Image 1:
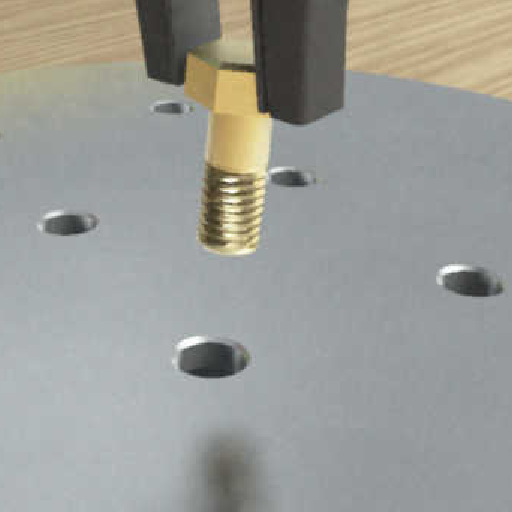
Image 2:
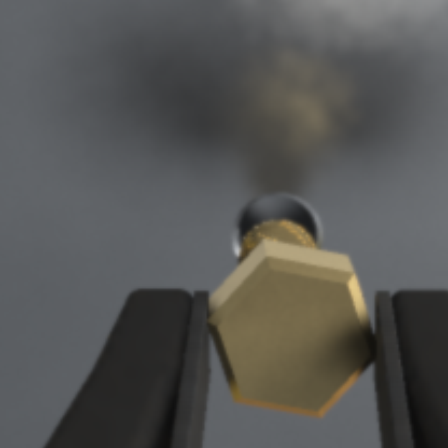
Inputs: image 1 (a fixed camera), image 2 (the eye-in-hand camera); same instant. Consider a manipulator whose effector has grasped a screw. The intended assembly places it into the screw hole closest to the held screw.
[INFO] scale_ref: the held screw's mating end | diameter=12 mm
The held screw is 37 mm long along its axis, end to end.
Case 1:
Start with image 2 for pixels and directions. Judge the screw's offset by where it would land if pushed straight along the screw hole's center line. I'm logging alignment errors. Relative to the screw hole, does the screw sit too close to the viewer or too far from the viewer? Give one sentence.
It sits too close to the viewer.
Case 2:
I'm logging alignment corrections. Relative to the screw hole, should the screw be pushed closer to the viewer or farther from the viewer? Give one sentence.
It should be pushed farther from the viewer.
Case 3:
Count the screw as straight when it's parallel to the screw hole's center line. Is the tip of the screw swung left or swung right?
It's swung left.
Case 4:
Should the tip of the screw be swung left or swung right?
It should be swung right.
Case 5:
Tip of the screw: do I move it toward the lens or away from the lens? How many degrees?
Toward the lens, 3°
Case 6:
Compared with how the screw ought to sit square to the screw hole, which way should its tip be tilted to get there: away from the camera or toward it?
Toward it
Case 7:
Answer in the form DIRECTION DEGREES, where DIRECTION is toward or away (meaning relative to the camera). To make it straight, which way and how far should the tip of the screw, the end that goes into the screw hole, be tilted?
toward 3
